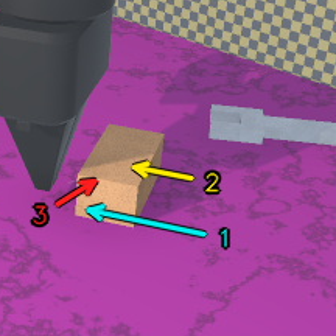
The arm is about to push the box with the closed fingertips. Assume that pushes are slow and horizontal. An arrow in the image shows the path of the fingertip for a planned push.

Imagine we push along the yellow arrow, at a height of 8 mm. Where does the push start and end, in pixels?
From (191, 178) to (134, 167)

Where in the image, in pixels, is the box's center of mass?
(120, 173)

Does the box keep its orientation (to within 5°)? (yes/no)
no
